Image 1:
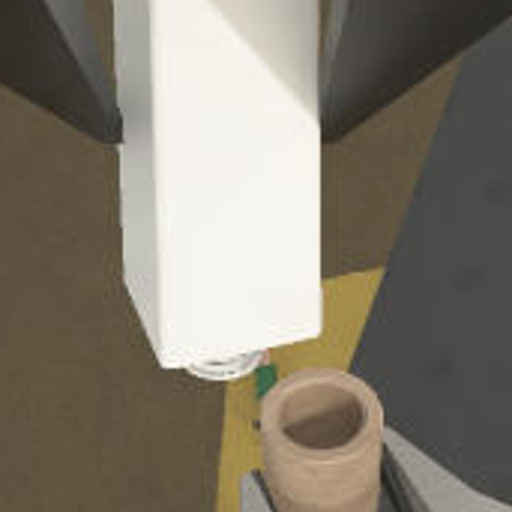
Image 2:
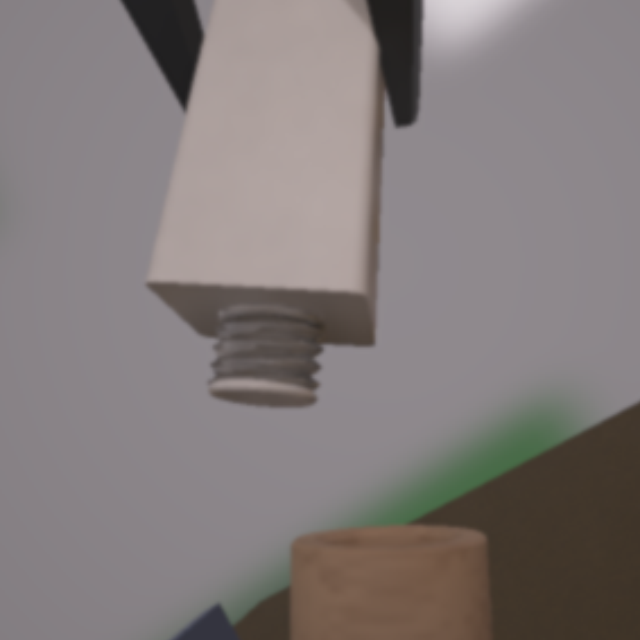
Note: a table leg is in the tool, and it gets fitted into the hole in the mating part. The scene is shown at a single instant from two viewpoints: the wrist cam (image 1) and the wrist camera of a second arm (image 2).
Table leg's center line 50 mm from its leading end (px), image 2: [300, 98]
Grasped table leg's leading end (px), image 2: [262, 399]
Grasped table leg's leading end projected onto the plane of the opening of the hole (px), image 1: [227, 415]
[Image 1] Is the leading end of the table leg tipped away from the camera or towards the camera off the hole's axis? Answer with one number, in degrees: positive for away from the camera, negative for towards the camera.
-7
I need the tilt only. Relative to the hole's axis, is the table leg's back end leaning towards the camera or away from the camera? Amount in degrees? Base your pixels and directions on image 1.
Away, 7 degrees
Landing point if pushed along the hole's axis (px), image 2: [260, 533]
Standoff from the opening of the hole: 17.7 mm
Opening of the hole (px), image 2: [388, 536]
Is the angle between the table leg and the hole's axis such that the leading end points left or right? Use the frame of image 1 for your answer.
Left
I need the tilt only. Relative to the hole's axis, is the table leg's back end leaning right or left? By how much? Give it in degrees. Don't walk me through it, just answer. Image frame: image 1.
Right, 3 degrees
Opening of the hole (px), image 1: [321, 412]
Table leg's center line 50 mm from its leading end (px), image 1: [215, 115]
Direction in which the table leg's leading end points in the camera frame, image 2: [-0.07, 0.93, -0.35]
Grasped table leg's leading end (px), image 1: [220, 354]
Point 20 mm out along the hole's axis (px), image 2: [384, 375]
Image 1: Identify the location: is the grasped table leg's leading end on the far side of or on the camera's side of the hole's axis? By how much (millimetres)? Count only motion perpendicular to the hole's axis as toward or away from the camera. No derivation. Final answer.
Far side, 0.6 mm
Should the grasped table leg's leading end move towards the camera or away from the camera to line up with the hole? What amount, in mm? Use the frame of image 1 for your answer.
Towards, 0.6 mm
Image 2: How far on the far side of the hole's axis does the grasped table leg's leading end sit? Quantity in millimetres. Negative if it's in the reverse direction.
8.2
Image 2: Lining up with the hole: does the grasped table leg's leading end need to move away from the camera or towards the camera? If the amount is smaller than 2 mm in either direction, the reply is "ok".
Towards
